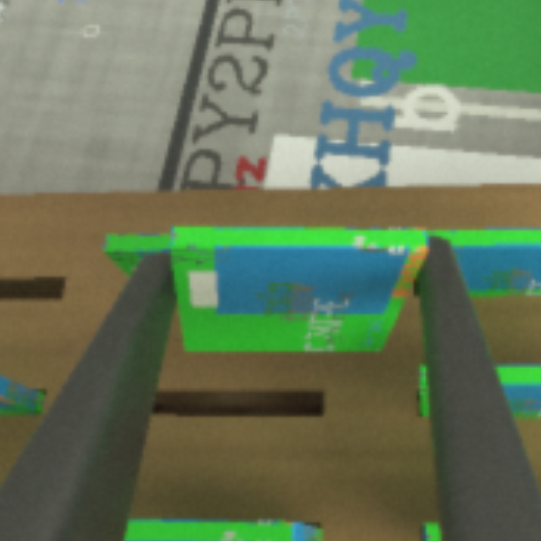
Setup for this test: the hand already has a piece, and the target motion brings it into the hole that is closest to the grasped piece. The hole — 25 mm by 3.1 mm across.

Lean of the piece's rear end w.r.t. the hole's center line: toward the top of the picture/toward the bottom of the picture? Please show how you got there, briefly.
Leading end at (284, 343)
30 mm back along its center line: (299, 245)
If it were straight, that would be at (236, 273)
The difference has a component of 28.0 px toward the top of the picture
At about 10.43 px/mm, that's 28.0 / 10.43 = 2.7 mm
Its rear end leans asin(2.7 / 30) = 5° that way, so its leading end points toward the bottom of the picture
Final answer: up
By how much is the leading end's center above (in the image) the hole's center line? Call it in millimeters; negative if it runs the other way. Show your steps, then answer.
Leading end at (284, 343), hole at (226, 402)
Gap along the axis ≈ 6.9 mm
Pushed straight in, it lands at (291, 354)
Its miss has a component of 47.1 px toward the top of the picture
Scale that way ≈ 8.18 px/mm
Offset = 47.1 / 8.18 = 5.8 mm
Final answer: 5.8
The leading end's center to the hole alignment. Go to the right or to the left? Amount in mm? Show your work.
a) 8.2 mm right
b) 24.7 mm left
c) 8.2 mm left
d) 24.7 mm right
Leading end at (284, 343), hole at (226, 402)
Gap along the axis ≈ 6.9 mm
Pushed straight in, it lands at (291, 354)
Its miss has a component of 63.1 px to the right
Scale that way ≈ 7.65 px/mm
Offset = 63.1 / 7.65 = 8.2 mm
Final answer: c
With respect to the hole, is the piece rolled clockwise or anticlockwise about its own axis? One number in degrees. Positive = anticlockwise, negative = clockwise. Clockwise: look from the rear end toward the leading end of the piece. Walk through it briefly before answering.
Across its leading end, its midline runs from (185, 343) to (380, 343)
Matched to the hole, that would run from (186, 338) to (380, 347)
So it's rolled about 3° anticlockwise
Final answer: 3
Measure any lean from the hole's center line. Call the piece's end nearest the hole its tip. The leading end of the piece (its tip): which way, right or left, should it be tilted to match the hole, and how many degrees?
Right, 11°
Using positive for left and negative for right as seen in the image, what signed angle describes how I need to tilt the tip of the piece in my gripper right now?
-11°
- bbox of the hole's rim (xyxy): [130, 389, 324, 416]
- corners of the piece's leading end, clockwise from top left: (186, 334), (379, 334), (380, 351), (185, 351)
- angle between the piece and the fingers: 63°
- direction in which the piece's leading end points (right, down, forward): [-0.09, 0.58, 0.81]
